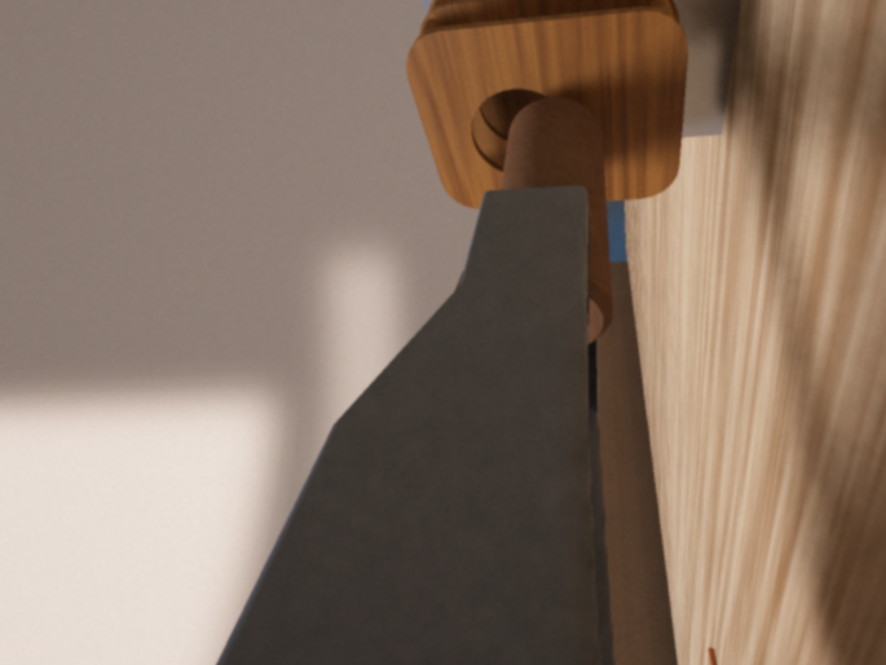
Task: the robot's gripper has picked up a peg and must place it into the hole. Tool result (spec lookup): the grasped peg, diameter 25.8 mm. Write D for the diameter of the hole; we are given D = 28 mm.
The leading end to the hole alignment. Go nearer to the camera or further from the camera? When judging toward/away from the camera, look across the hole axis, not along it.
further
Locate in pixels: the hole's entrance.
(521, 135)
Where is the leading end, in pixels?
(555, 136)
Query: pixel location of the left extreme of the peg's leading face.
(516, 132)
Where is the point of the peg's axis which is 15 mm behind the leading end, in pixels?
(554, 169)
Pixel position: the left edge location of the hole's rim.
(471, 130)
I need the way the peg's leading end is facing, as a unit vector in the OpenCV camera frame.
[0.02, -0.74, 0.67]
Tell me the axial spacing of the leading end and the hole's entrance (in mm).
1.2 mm
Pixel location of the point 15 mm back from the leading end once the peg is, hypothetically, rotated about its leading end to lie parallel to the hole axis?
(554, 169)
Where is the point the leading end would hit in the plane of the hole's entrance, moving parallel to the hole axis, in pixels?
(555, 134)
